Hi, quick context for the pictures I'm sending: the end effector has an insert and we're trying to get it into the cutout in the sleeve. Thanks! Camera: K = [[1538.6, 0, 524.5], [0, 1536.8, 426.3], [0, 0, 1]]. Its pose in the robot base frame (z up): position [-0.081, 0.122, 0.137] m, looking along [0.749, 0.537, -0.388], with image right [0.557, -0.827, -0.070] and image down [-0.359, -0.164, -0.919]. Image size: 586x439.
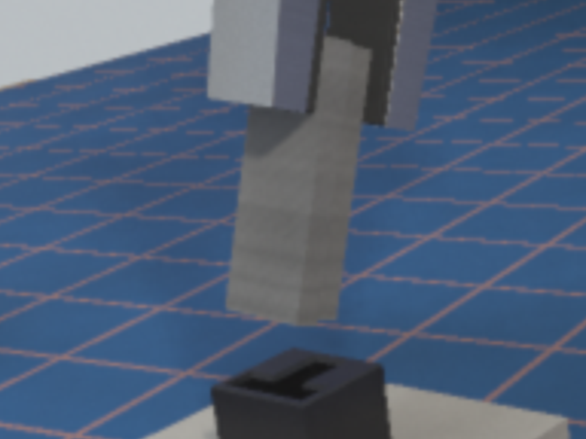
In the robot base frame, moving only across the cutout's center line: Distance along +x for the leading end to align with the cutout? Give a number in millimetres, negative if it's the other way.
0
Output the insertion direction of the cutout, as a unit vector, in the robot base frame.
[0.00, 0.00, -1.00]
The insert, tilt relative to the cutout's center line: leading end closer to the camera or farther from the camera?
closer
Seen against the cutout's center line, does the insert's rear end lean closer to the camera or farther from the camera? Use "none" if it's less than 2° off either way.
farther
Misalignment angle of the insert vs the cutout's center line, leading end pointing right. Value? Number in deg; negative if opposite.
-15
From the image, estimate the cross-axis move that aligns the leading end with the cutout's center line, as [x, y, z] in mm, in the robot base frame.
[0.4, 1.3, 0.0]
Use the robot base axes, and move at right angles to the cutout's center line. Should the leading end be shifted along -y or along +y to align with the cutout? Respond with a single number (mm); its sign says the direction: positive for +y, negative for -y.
1
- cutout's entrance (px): [297, 374]
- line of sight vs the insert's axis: 83°
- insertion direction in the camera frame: [0.07, 0.92, 0.39]
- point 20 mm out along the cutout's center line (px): [283, 276]
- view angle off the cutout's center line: 70°
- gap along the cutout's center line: 12 mm
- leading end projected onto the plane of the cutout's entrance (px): [300, 376]
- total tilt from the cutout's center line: 18°
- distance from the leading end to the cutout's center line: 1 mm
